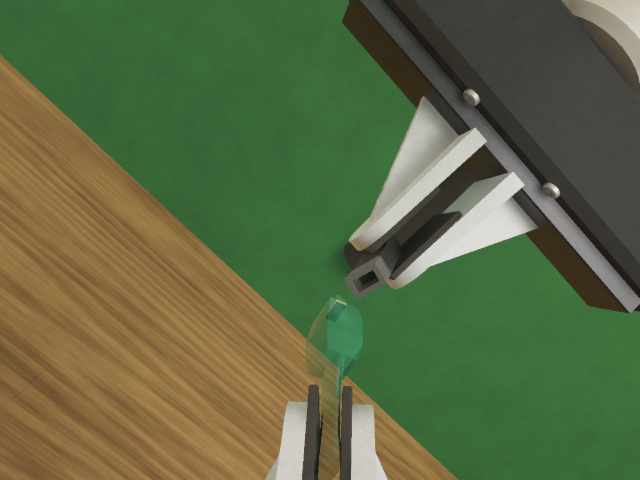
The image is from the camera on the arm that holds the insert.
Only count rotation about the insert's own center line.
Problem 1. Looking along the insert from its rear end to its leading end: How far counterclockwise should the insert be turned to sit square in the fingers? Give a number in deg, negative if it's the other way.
27
